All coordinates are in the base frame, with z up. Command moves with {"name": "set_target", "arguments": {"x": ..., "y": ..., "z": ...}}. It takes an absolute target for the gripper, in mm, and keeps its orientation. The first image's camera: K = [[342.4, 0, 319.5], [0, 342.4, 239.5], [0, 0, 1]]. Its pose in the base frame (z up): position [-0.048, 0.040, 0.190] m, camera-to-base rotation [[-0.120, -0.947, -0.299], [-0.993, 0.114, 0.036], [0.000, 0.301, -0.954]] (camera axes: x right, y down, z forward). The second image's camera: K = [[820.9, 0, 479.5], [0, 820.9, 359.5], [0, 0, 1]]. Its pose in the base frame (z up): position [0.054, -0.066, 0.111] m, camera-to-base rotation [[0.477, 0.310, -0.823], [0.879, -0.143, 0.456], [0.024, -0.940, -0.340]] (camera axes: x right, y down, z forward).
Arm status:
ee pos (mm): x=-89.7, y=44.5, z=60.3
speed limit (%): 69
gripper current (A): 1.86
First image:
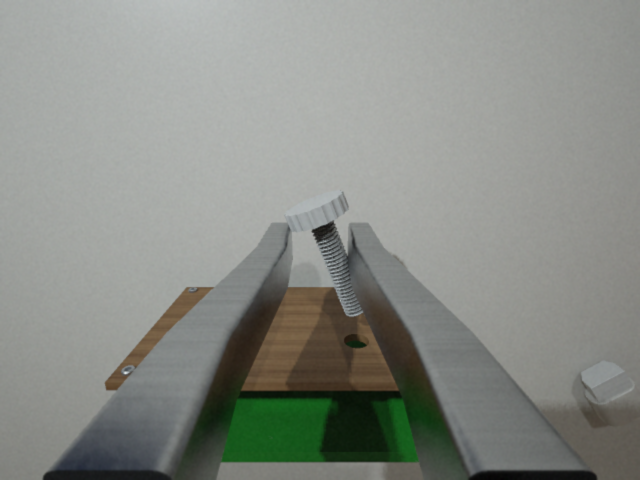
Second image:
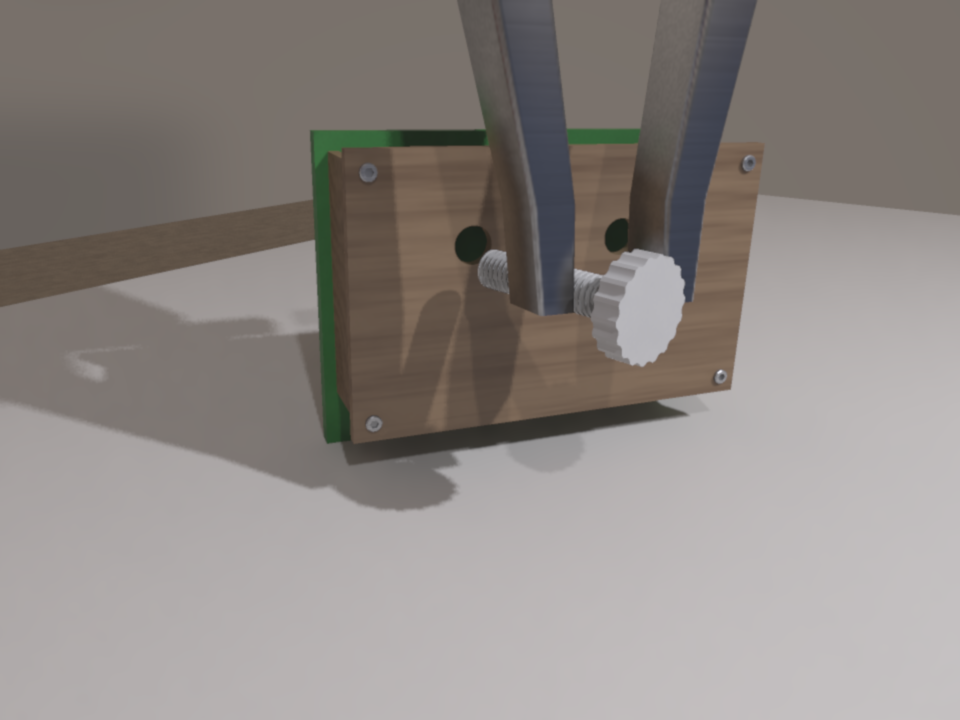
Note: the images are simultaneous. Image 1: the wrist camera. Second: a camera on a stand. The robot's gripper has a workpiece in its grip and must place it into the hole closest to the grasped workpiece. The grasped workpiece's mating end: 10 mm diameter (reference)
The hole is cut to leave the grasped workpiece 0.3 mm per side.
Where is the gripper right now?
x=-89.7, y=44.5, z=60.3
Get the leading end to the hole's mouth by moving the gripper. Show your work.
Now at x=-89.7, y=44.5, z=60.3
Move by x=-12.5, y=1.5, z=3.3
x: -89.7 - 12.5 = -102.2
y: 44.5 + 1.5 = 46.0
z: 60.3 + 3.3 = 63.6
So: {"name": "set_target", "arguments": {"x": -102.2, "y": 46.0, "z": 63.6}}
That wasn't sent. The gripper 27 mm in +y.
{"name": "set_target", "arguments": {"x": -89.7, "y": 71.5, "z": 60.3}}
